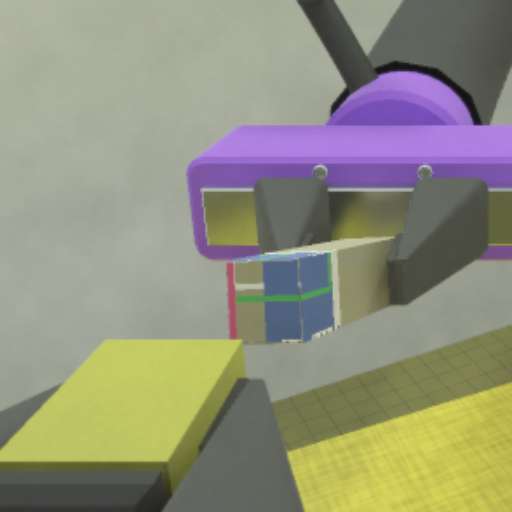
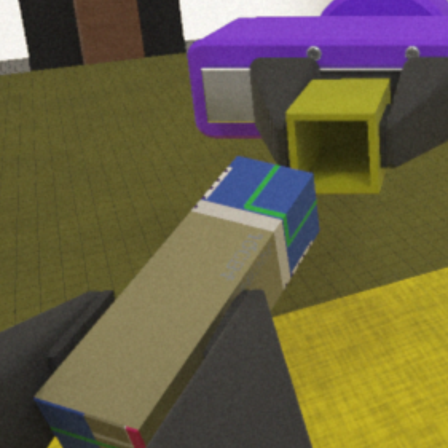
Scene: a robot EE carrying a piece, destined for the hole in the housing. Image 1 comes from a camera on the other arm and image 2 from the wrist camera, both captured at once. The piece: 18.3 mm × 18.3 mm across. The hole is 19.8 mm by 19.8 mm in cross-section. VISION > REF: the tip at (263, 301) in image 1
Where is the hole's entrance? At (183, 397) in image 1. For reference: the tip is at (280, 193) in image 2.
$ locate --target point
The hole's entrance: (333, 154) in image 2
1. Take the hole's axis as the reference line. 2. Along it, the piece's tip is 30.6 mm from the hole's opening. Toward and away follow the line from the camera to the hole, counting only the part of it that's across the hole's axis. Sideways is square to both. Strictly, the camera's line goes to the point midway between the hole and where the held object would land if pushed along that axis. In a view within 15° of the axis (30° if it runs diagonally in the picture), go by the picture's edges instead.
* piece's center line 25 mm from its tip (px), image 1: (318, 285)
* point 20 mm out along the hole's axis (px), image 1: (221, 339)
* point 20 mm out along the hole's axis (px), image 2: (316, 185)
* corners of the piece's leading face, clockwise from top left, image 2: (238, 155), (314, 172), (320, 229), (249, 212)
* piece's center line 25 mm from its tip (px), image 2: (219, 278)
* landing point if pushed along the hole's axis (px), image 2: (311, 143)
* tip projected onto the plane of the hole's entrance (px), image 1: (213, 382)
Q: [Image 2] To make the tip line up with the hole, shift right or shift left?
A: right
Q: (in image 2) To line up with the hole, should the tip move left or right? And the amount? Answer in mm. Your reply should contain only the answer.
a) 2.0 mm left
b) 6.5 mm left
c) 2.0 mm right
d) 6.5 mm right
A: d
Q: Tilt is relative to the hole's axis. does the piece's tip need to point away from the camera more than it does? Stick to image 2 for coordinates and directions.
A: yes
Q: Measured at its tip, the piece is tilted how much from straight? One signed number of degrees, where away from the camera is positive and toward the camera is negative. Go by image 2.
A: -23°
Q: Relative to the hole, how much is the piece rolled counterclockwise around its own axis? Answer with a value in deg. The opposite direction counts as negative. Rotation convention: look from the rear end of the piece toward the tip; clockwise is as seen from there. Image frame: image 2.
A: -6
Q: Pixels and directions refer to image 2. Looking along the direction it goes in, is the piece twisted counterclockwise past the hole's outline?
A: No.
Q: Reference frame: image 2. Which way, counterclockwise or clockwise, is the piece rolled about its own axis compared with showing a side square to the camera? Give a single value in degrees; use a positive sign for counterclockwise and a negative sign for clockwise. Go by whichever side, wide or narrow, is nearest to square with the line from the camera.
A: 30
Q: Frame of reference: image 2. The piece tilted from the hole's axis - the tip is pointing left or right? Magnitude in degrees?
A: 4° right
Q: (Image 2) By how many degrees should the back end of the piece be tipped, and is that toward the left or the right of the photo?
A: 4°, toward the right.
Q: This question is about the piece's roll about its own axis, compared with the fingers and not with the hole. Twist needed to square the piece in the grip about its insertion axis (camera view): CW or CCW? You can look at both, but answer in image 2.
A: CCW
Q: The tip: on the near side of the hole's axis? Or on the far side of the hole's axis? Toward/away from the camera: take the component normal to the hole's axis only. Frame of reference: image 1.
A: near side
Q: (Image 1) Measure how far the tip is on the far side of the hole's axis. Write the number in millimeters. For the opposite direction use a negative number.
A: -5.7
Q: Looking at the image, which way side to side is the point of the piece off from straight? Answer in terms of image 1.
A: Left
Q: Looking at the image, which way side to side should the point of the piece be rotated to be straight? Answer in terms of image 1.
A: Right
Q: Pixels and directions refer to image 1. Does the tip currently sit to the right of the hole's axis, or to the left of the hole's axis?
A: right
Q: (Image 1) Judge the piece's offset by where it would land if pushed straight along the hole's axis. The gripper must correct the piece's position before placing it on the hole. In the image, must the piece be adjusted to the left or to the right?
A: To the left
